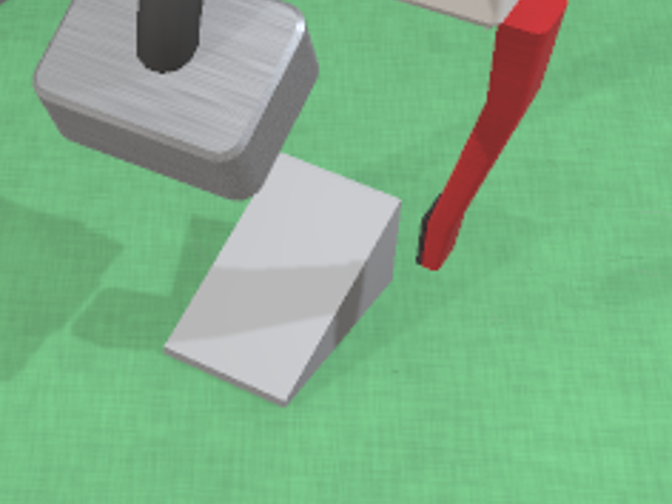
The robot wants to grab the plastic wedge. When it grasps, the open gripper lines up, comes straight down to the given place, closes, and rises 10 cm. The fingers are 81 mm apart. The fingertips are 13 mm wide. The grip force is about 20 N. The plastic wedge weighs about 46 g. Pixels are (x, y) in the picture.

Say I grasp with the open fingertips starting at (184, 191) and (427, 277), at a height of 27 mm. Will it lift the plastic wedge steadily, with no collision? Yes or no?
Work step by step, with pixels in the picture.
Way in: clear.
Between the pads: nothing. They close 1 mm short of it.
Answer: No
